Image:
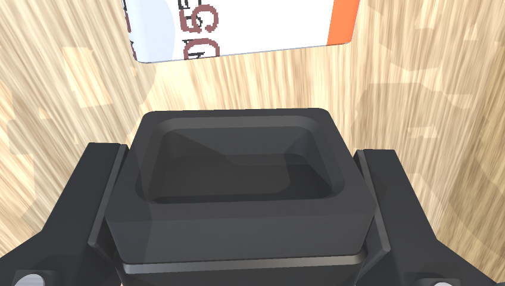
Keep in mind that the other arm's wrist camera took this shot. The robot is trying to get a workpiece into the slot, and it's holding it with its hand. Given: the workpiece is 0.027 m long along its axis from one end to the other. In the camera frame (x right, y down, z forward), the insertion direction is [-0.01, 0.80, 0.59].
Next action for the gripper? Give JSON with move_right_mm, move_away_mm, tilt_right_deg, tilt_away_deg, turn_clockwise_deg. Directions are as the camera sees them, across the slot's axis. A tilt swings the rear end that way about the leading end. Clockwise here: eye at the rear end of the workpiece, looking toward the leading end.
{"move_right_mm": 0.7, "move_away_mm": -0.3, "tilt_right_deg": 0, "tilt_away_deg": 0, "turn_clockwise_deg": 14}
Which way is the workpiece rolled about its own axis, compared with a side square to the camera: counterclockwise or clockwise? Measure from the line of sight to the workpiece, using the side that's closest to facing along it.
Counterclockwise
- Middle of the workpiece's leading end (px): (235, 31)
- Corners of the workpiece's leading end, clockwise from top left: (132, 21), (298, 10), (357, 43), (134, 66)
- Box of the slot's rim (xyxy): [141, 119, 339, 196]
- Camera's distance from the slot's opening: 6.8 cm
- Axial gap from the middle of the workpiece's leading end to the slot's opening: 25.7 mm
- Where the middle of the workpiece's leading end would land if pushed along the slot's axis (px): (236, 150)
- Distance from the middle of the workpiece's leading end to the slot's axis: 0.7 mm
